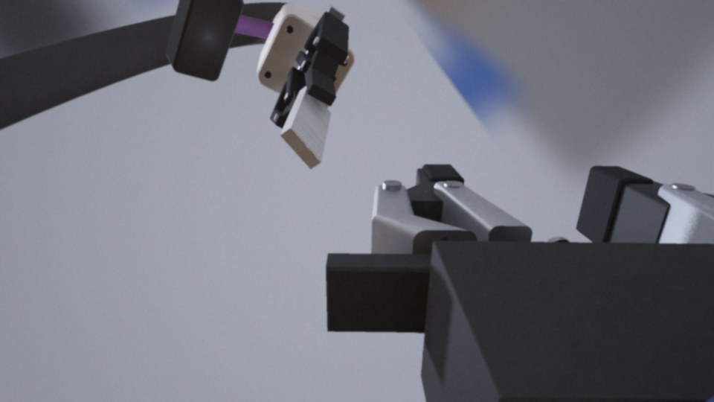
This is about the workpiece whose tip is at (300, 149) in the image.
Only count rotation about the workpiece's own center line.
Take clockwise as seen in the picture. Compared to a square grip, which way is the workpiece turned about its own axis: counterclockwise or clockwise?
clockwise
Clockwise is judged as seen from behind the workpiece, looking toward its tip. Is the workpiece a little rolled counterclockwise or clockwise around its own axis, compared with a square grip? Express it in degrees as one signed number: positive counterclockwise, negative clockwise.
22
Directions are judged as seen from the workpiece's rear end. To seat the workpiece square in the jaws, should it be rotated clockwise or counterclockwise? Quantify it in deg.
clockwise, 22°
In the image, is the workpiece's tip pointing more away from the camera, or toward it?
toward
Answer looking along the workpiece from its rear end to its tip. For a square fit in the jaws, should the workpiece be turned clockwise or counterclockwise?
clockwise
